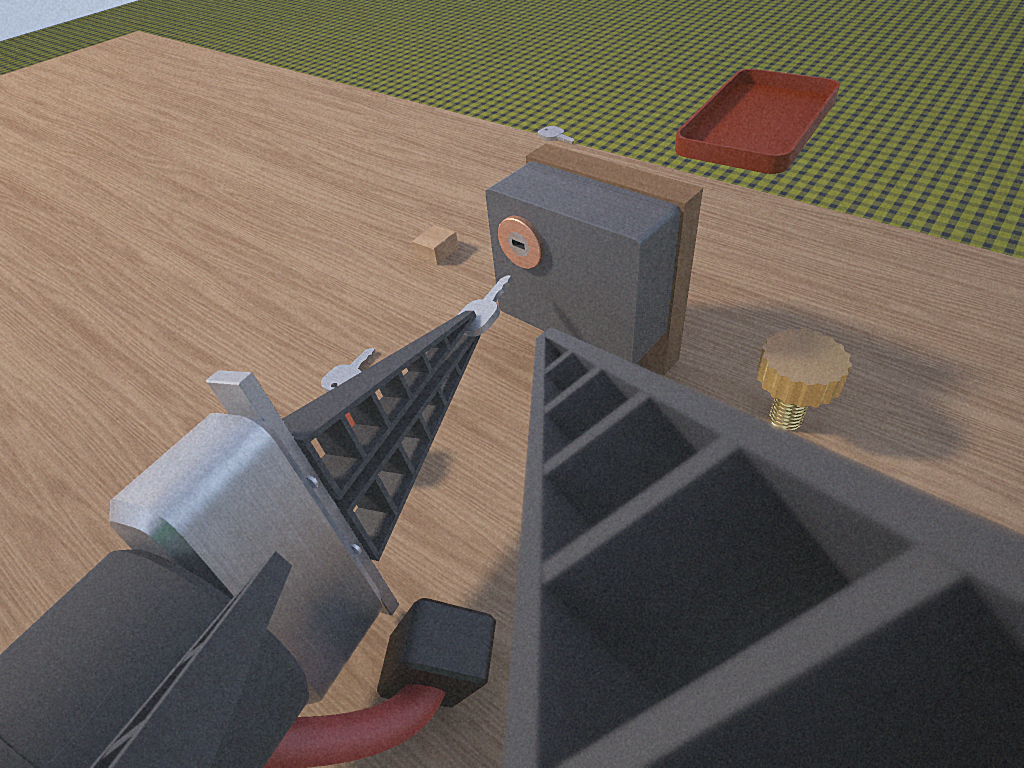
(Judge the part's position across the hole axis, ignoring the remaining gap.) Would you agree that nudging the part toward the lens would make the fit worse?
No
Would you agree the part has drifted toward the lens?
No
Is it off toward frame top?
No
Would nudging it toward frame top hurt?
No
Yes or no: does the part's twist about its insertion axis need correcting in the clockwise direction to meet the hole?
Yes
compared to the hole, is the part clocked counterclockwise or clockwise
counterclockwise
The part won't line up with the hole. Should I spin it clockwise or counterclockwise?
Spin it 16° clockwise.
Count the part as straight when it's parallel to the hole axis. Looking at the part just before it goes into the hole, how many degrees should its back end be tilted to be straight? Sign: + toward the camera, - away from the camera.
+5°
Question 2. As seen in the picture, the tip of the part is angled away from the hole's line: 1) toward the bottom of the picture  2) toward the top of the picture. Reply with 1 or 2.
2
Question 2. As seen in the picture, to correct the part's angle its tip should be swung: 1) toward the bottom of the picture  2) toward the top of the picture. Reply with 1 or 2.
1
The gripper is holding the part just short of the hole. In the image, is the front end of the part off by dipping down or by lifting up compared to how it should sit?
up
